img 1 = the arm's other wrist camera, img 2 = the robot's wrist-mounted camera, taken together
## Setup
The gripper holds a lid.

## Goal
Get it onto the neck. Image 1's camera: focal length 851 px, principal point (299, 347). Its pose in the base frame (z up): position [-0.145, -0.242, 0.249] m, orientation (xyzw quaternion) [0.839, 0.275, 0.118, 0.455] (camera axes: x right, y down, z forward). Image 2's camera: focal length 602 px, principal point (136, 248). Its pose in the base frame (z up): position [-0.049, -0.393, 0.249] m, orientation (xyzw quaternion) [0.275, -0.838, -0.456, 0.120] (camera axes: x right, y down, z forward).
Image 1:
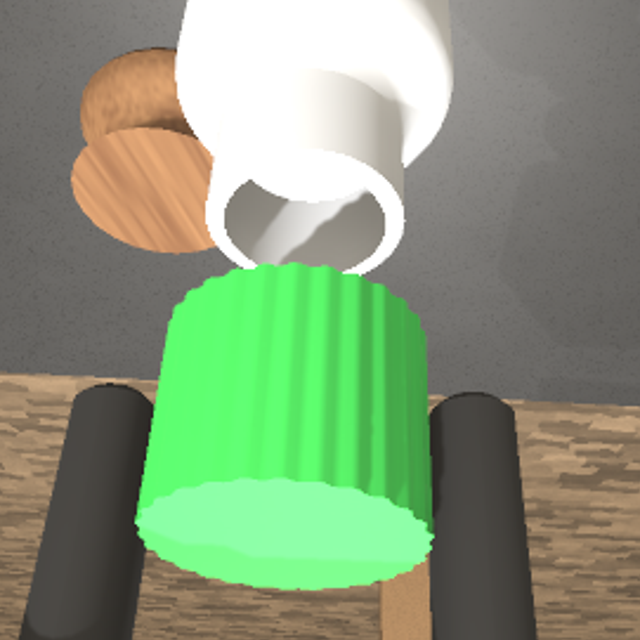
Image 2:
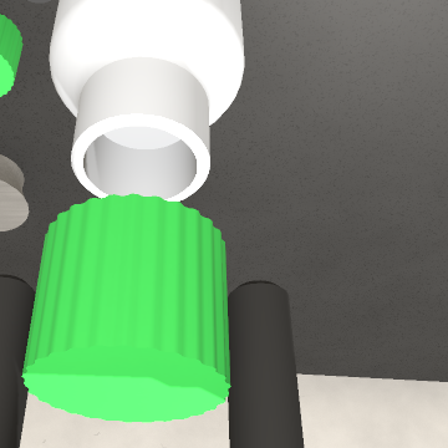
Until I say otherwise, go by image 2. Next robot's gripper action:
It's lined up and straight, so push it straight on.
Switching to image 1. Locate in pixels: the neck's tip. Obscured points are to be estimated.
(304, 225)
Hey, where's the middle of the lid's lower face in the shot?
(296, 344)
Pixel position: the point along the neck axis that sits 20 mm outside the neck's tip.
(296, 344)
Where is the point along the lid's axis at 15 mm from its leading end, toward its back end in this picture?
(289, 451)
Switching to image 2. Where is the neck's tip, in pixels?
(140, 167)
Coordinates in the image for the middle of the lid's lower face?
(134, 250)
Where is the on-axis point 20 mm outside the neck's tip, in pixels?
(134, 251)
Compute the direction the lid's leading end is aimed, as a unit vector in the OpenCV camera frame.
[0.05, -0.83, 0.56]
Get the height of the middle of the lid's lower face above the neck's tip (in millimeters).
19.9
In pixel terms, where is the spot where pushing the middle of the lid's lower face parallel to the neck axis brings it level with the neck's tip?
(140, 167)
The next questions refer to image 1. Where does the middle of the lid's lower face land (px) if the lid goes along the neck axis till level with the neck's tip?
(304, 226)
